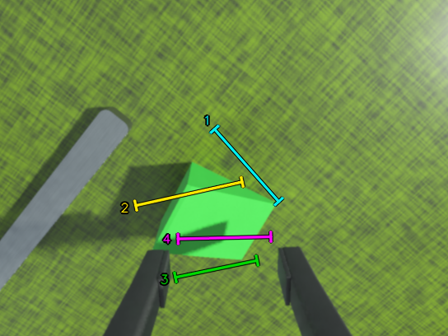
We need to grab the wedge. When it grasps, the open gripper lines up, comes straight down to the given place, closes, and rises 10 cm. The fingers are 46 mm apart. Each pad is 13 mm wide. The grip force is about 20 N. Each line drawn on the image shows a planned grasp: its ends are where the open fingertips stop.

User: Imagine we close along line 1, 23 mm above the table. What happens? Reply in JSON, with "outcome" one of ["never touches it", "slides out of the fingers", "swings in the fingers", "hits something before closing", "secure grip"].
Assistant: {"outcome": "never touches it"}
